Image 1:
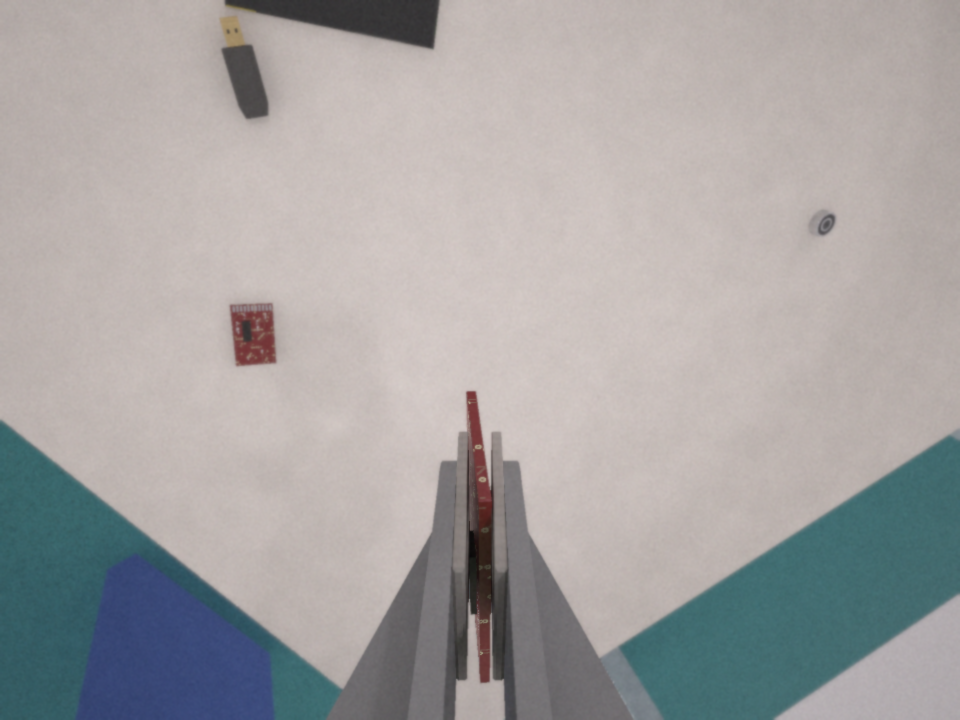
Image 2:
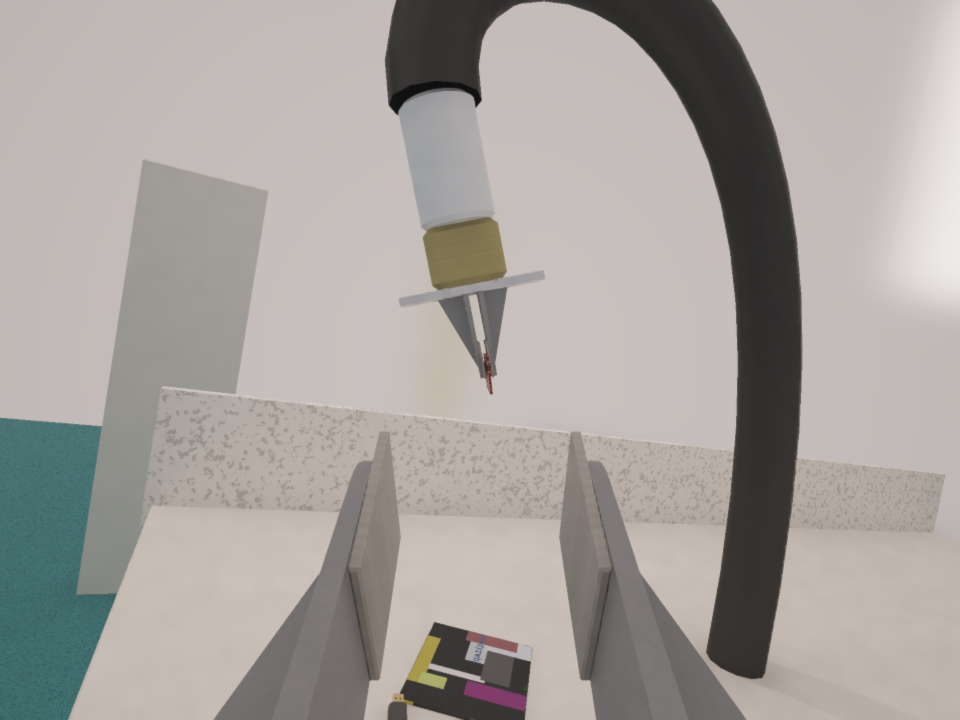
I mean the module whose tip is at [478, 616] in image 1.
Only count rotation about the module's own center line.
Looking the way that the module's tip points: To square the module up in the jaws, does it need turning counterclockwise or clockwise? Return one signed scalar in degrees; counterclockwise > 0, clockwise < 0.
-5
